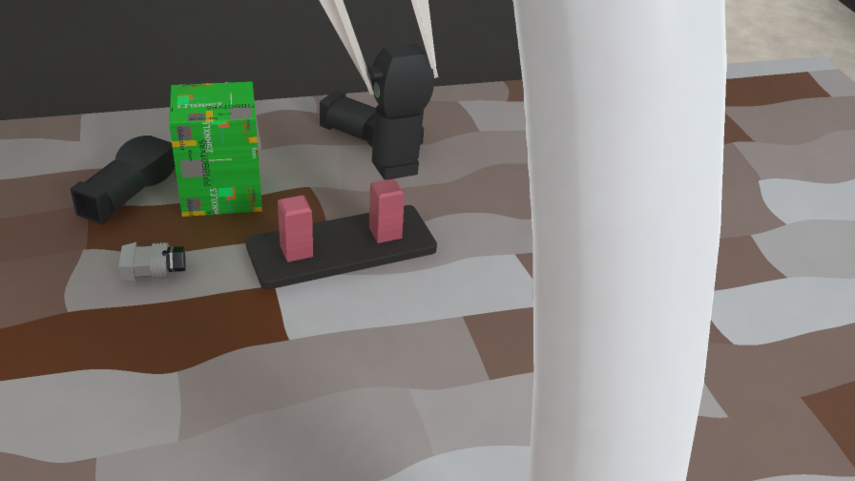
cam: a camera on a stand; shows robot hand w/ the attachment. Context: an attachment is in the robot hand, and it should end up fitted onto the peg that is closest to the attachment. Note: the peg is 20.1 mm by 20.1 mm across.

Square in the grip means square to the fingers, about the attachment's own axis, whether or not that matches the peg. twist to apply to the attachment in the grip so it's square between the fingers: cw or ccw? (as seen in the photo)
cw
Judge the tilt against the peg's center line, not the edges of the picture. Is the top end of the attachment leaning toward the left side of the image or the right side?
Right side
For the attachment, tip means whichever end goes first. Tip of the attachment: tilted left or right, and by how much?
Left by 2°
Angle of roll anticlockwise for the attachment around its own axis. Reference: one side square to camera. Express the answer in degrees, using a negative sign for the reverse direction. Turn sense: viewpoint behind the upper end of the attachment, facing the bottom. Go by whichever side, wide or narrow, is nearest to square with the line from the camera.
25
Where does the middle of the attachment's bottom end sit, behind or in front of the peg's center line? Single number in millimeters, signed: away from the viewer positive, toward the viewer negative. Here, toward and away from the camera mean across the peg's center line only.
2
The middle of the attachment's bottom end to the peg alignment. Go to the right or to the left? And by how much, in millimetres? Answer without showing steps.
left, 5 mm
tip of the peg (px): (387, 186)
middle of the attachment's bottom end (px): (394, 167)
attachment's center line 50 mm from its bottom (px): (399, 108)
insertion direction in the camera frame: [-0.06, 0.77, 0.63]
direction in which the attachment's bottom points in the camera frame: [-0.10, 0.78, 0.62]
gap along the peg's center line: 16 mm
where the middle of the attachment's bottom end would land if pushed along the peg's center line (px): (393, 185)
